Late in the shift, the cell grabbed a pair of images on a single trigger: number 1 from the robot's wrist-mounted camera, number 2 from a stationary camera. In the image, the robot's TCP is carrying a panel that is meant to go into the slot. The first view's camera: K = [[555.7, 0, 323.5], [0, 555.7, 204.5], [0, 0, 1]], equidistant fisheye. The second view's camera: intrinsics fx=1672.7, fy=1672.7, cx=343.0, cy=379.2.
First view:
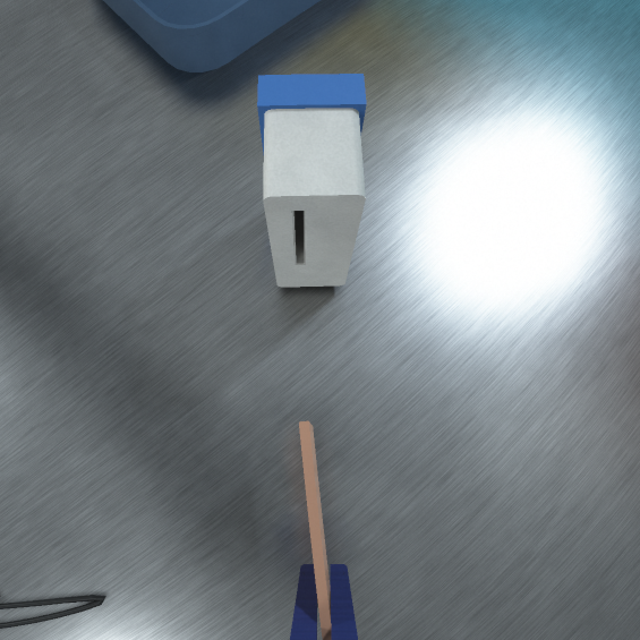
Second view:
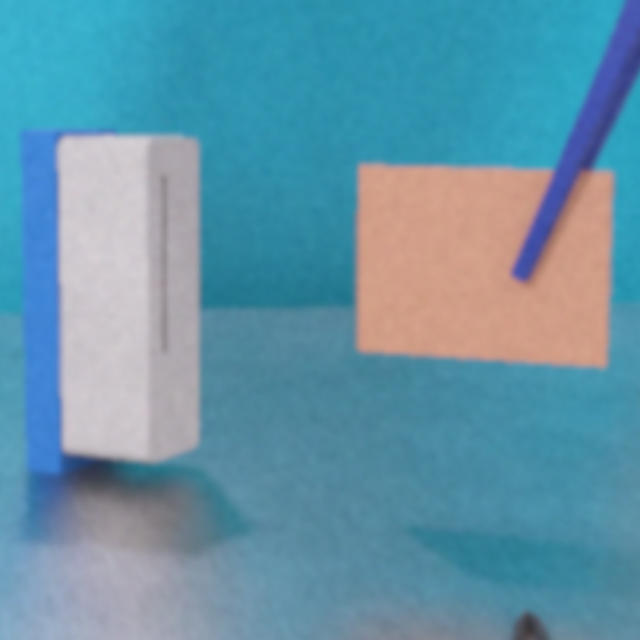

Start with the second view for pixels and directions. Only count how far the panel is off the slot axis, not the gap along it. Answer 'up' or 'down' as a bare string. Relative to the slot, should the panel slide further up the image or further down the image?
down
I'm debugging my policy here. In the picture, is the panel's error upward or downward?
Upward
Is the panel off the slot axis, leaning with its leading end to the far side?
No
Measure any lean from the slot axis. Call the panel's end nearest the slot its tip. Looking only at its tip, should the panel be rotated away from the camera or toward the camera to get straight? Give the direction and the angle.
Away from the camera, 3.7°
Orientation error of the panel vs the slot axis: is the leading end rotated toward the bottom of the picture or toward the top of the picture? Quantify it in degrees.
Down, 0.4°
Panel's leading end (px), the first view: (306, 423)
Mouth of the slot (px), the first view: (299, 241)
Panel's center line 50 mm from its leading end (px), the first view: (323, 581)
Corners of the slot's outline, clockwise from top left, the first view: (293, 211), (304, 211), (304, 264), (296, 264)
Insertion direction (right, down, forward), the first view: [-0.04, -0.91, 0.41]
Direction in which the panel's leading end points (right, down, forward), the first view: [-0.10, -0.91, 0.41]
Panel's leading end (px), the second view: (359, 258)
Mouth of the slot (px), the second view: (165, 265)
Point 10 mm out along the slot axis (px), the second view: (196, 267)
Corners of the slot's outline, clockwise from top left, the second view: (162, 177), (168, 176), (168, 352), (163, 353)
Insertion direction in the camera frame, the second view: [-0.91, -0.08, 0.41]
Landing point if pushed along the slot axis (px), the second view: (166, 248)
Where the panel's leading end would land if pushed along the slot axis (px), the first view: (301, 236)
